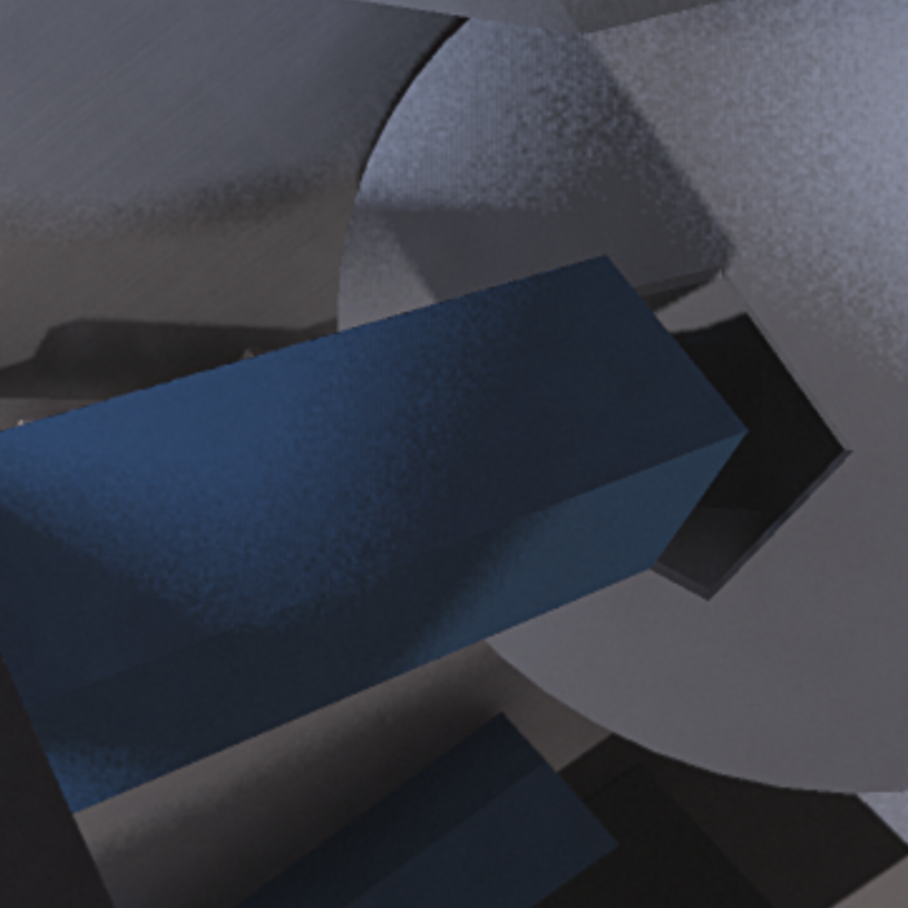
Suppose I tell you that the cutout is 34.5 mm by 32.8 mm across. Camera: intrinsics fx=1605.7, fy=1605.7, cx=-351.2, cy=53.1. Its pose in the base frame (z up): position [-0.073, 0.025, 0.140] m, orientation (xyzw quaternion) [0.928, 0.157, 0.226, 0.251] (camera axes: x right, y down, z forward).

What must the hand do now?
Tilt the gripped pentagonal piece's back end 18° toward the top of the picture and 7° nearer to the camera, pivoting on its tip. Move the gripped pentagonal piece 1.1 mm toward the bottom of the picture and 0.7 mm nearer to the camera. Then push it straight in.
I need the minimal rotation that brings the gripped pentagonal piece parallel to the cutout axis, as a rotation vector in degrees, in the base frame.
[0, -5, -18]
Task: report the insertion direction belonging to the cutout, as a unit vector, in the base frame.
[1.00, 0.00, 0.00]
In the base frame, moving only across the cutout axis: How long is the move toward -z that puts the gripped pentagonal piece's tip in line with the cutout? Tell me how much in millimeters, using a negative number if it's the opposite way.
-1.3
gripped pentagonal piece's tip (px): [580, 403]
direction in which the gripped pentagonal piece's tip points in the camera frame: [0.90, -0.14, 0.42]
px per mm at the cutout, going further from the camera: 9.2
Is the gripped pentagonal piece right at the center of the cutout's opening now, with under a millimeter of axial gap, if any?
no
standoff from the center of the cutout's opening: 14.9 mm
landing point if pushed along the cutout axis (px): [652, 412]
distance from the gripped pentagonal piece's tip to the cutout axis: 1.3 mm
